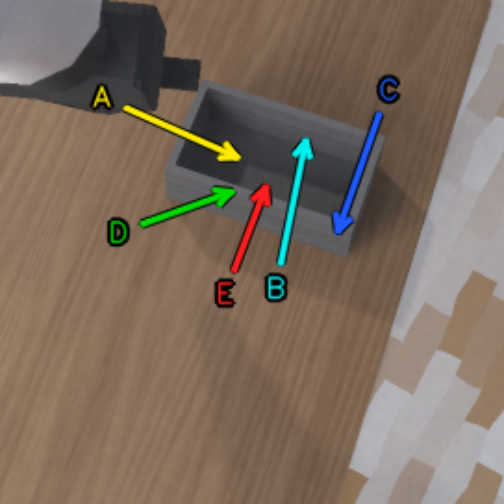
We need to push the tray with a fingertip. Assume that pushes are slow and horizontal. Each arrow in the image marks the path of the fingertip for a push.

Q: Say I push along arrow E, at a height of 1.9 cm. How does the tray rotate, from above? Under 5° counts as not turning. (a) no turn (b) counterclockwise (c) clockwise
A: a
